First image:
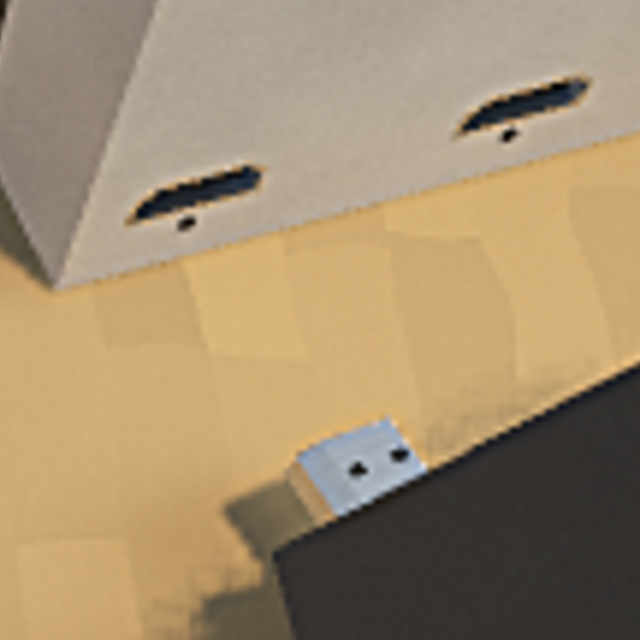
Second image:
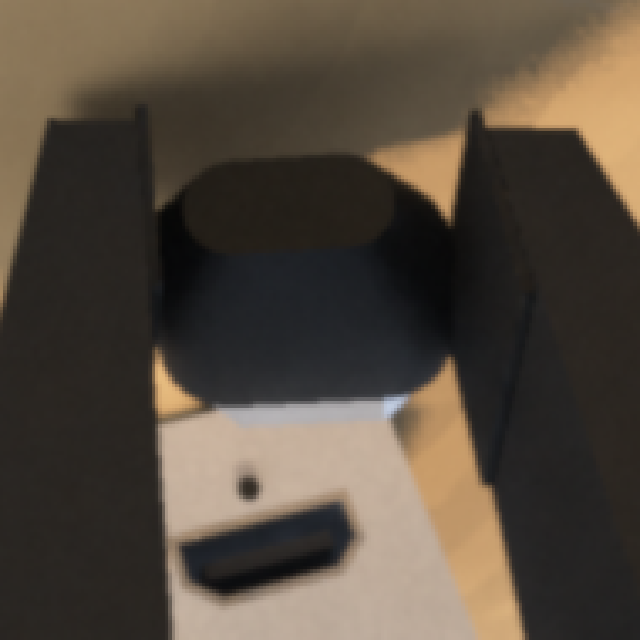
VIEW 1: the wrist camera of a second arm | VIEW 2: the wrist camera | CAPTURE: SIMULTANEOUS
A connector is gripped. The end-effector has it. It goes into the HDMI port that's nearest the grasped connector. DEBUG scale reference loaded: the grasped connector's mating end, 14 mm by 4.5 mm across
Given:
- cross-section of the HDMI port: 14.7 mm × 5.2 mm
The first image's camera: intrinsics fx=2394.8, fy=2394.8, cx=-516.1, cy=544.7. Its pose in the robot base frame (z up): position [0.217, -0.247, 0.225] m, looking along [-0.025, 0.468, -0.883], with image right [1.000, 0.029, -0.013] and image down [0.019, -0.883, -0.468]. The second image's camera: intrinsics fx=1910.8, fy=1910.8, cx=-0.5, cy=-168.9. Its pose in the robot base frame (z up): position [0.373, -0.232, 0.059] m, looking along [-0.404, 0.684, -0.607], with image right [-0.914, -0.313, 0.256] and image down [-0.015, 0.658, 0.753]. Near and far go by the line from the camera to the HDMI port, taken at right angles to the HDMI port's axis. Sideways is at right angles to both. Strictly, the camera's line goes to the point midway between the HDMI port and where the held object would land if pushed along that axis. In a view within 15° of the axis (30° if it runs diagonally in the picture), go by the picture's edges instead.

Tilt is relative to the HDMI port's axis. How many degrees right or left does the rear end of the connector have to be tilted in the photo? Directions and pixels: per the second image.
9.8° right.
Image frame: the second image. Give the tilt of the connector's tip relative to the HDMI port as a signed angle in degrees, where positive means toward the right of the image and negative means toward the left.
+9.8°
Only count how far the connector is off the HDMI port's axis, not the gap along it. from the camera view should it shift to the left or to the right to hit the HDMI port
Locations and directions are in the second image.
to the right
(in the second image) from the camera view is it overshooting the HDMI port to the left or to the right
to the left
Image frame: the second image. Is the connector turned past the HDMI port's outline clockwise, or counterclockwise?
clockwise
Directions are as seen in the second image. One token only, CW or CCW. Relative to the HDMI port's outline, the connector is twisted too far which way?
CW
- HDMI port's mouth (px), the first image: (198, 192)
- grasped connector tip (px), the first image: (341, 440)
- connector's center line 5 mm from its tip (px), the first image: (369, 480)
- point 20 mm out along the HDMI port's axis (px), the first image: (281, 341)
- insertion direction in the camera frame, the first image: [-0.30, -0.84, 0.45]
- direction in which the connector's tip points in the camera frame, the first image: [-0.44, -0.82, 0.36]
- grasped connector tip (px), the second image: (310, 394)
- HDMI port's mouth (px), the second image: (270, 551)
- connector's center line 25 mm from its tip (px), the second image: (290, 219)
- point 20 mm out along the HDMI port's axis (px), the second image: (299, 462)
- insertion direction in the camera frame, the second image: [0.00, 0.63, 0.78]
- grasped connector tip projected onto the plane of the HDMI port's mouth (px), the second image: (260, 549)
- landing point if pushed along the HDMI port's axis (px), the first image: (204, 192)
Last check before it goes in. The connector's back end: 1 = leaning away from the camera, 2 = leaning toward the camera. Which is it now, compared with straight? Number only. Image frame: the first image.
1
